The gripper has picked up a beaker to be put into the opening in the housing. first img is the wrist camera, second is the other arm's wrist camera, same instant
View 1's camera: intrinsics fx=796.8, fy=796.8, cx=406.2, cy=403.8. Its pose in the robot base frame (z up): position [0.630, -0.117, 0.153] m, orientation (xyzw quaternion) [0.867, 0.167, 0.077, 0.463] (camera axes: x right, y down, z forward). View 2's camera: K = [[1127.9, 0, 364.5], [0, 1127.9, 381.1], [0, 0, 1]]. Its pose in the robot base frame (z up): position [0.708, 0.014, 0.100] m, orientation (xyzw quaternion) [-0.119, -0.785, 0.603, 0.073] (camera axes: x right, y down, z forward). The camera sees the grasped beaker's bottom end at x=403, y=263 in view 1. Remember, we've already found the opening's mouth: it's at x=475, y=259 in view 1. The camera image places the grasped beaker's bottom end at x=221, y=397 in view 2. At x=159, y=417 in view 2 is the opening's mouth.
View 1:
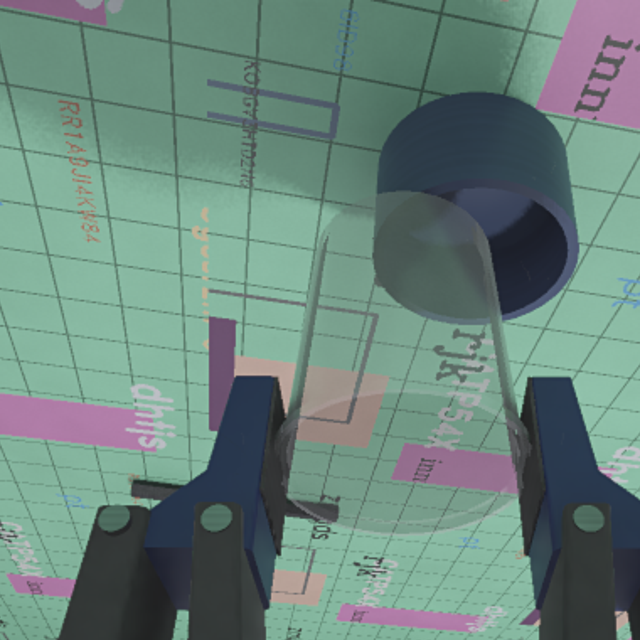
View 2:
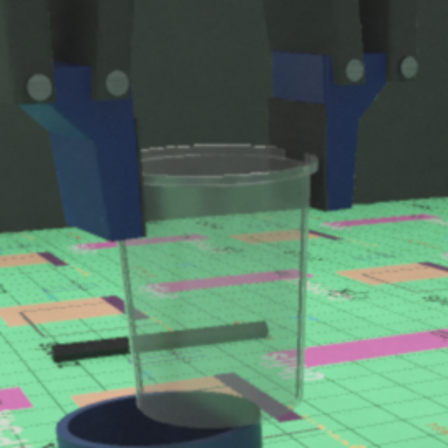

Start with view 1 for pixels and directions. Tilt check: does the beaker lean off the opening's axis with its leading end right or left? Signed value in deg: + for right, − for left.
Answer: -1
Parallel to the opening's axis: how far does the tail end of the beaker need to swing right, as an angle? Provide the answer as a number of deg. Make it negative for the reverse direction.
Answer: -1
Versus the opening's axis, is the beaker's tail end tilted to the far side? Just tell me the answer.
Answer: no
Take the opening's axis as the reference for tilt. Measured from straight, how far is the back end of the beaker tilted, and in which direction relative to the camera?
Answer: 4°, toward the camera
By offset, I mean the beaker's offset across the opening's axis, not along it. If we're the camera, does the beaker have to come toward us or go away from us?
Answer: away from us
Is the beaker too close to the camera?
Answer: Yes.
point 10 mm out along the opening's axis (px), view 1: x=476, y=293
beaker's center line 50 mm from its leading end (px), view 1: x=403, y=450
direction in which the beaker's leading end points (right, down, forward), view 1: [0.00, -0.78, 0.62]
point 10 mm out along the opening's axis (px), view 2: x=156, y=374
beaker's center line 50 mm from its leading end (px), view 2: x=211, y=180
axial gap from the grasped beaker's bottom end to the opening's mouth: 1.7 mm
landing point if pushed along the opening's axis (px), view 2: x=221, y=404
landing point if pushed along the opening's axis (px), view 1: x=403, y=257
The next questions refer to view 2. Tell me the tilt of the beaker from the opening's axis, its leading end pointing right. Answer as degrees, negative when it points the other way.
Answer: -1
